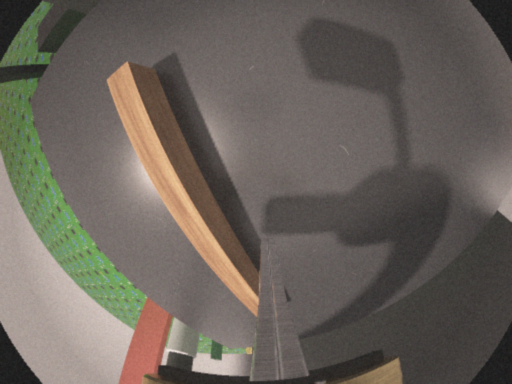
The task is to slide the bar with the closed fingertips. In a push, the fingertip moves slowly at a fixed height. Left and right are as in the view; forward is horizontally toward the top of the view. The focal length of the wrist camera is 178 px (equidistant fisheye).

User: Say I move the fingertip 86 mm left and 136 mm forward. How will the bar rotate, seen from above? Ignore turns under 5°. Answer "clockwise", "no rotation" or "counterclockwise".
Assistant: no rotation
